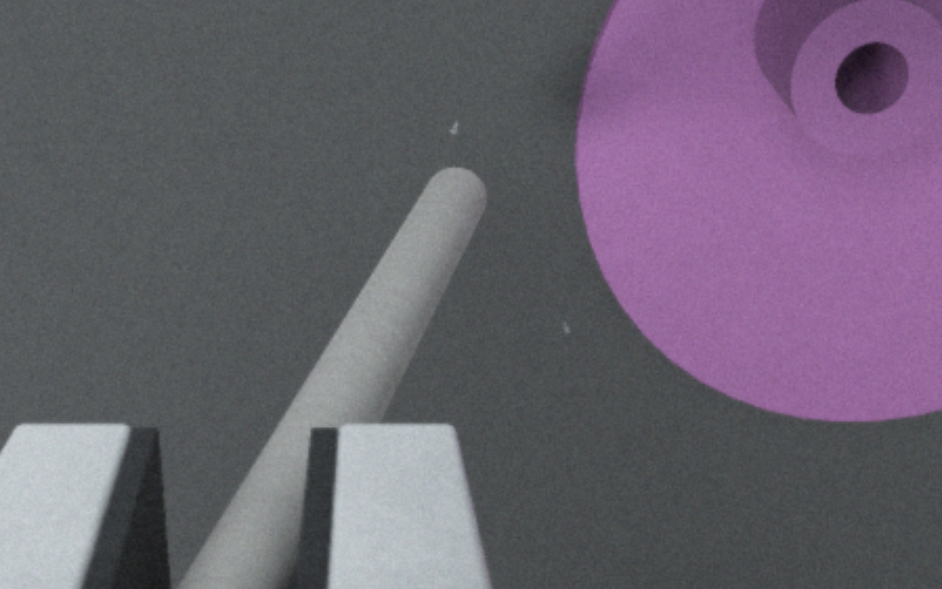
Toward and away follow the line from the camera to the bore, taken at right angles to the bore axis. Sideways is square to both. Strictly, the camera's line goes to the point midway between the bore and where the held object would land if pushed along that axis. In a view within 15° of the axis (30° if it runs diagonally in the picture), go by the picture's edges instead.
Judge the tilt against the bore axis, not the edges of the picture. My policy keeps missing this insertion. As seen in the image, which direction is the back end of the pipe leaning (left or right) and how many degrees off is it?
Left, 9 degrees

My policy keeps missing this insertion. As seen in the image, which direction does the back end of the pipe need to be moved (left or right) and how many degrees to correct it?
Right, 9 degrees

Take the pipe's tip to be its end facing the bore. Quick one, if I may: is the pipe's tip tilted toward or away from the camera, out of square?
Away

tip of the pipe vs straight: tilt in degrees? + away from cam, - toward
+7°

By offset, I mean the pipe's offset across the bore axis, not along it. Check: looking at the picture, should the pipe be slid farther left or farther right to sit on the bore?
Farther right

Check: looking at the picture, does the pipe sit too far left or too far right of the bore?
Too far left
